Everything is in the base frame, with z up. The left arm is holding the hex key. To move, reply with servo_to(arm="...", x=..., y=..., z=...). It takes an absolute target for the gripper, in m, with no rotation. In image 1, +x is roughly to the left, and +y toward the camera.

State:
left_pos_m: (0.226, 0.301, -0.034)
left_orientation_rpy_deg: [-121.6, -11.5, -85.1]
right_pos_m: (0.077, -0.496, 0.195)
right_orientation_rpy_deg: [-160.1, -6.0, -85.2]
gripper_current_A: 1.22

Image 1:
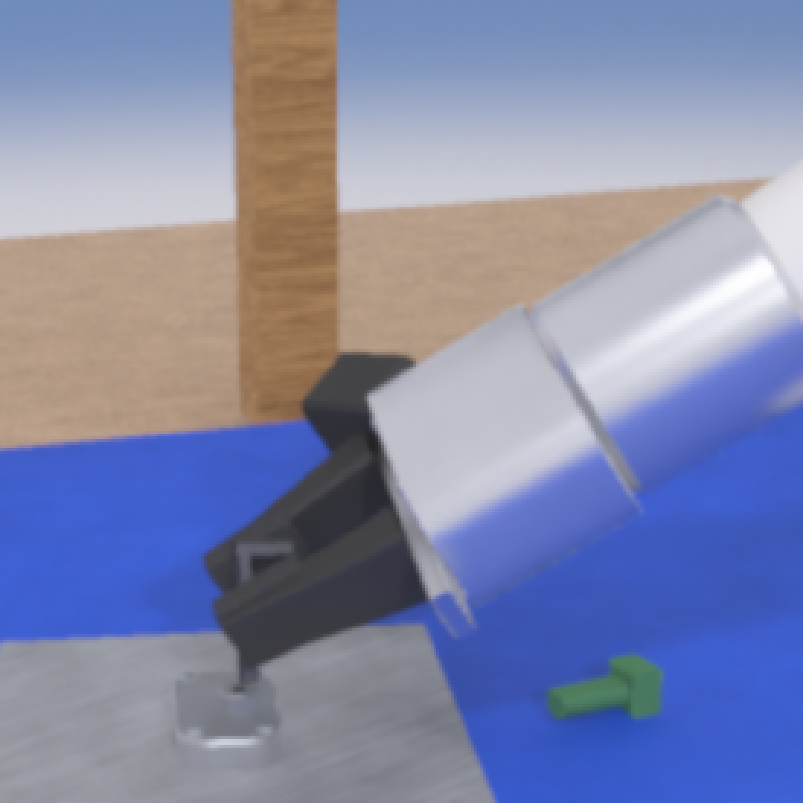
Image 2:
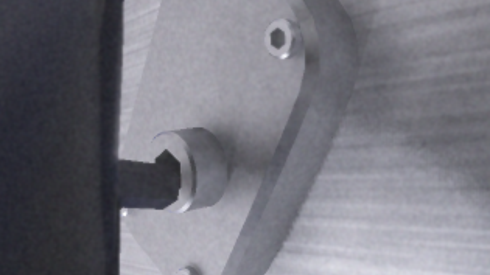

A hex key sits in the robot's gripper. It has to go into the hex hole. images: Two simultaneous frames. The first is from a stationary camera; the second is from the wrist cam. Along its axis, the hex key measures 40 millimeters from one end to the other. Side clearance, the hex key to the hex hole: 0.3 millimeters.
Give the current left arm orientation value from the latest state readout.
[-121.6, -11.5, -85.1]
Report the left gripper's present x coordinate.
0.226 m
